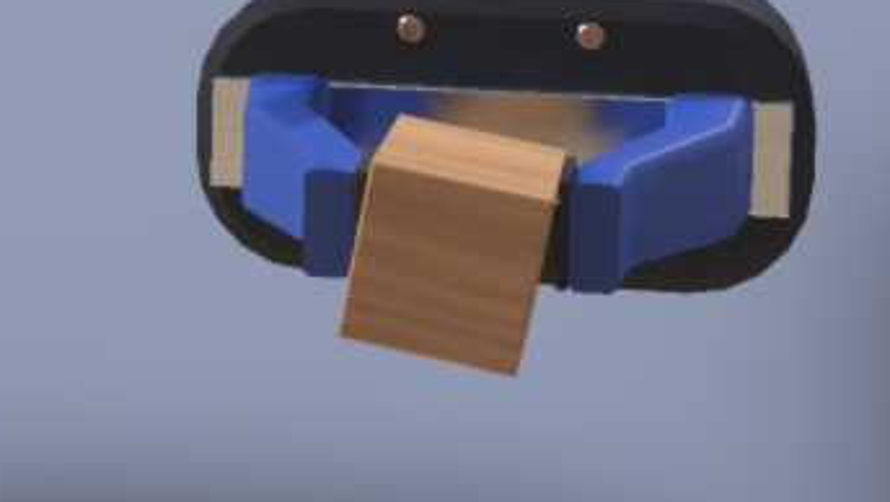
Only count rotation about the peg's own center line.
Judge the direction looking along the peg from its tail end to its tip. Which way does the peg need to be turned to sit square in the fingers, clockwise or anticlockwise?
clockwise
